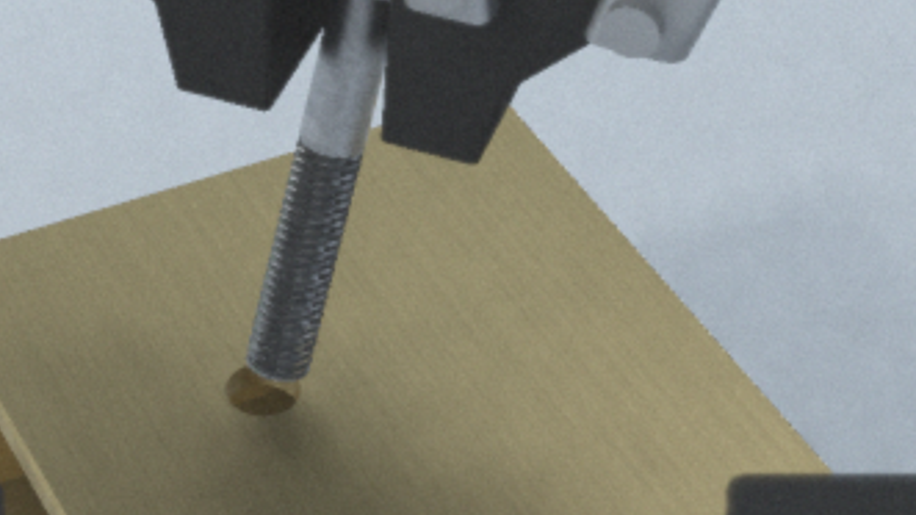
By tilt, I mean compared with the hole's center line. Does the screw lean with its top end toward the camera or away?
away

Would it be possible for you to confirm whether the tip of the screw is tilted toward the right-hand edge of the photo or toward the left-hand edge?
It is tilted toward the left-hand edge.

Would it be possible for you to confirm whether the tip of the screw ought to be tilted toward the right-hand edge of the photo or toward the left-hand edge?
It ought to be tilted toward the right-hand edge.

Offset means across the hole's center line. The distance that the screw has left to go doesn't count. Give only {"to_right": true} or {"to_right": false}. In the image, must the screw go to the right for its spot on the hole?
{"to_right": false}
